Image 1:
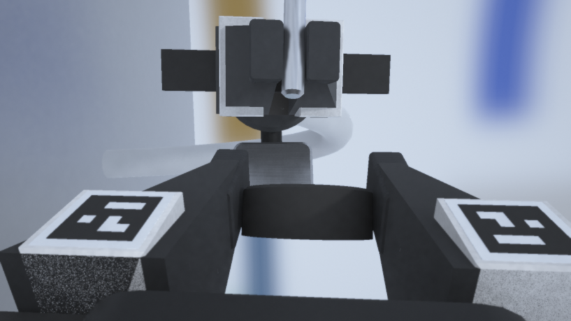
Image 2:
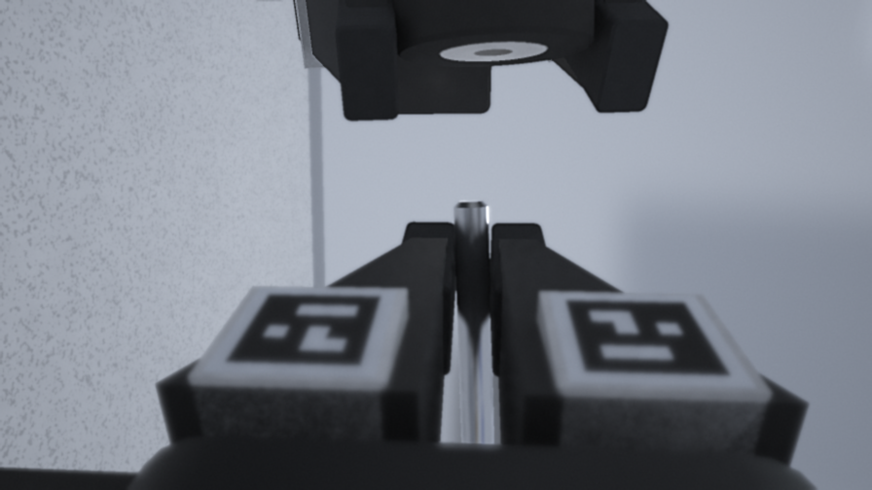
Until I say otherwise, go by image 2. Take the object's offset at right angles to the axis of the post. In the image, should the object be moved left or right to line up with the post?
Left
